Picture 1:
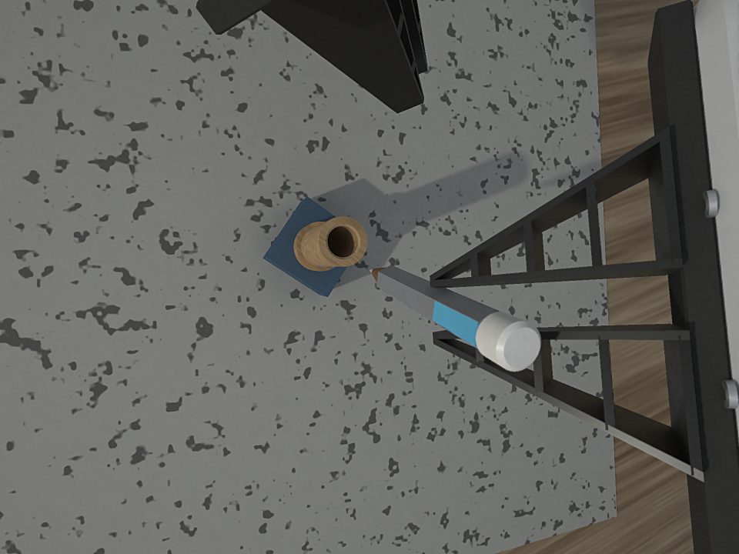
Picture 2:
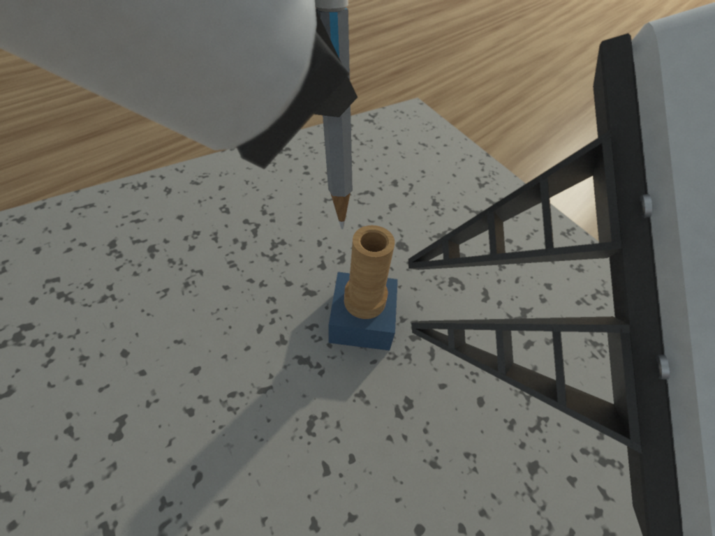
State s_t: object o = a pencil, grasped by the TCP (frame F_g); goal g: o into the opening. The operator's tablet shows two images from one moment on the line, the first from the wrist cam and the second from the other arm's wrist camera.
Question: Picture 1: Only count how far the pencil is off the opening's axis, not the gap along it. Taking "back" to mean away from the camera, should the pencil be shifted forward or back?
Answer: forward
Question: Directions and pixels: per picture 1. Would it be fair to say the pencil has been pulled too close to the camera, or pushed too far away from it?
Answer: pushed
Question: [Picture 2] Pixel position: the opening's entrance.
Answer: [373, 240]
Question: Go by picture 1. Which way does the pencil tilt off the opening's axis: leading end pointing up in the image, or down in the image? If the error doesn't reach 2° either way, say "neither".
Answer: up
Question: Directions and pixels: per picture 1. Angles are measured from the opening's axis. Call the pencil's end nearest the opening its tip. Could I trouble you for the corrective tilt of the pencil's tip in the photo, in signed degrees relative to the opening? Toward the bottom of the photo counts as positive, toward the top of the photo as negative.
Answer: +9°
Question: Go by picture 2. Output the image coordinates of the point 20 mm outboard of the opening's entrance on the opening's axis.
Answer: [378, 207]
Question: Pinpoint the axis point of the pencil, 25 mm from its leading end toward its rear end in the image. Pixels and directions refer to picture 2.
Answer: [339, 179]
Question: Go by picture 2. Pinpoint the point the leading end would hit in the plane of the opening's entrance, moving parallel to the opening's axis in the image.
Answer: [342, 231]
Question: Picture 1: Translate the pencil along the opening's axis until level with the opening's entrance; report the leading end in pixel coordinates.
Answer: [369, 270]
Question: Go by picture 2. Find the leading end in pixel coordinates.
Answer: [342, 228]
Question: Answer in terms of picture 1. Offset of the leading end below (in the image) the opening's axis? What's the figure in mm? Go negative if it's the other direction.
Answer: 12
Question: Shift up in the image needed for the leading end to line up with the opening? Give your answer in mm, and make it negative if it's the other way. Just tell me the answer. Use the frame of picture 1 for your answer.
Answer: 12
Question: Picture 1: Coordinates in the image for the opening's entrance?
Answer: [343, 241]
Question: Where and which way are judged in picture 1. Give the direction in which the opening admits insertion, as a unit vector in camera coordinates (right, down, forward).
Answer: [-0.31, -0.02, 0.95]
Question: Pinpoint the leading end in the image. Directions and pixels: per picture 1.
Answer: [371, 270]
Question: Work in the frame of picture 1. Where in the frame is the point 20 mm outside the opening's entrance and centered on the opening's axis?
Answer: [358, 238]
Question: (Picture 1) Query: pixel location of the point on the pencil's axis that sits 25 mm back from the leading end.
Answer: [394, 282]
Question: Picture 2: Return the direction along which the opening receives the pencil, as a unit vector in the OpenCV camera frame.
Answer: [-0.06, 0.61, 0.79]
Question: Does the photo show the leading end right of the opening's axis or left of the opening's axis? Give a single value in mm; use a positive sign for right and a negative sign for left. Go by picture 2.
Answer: -15
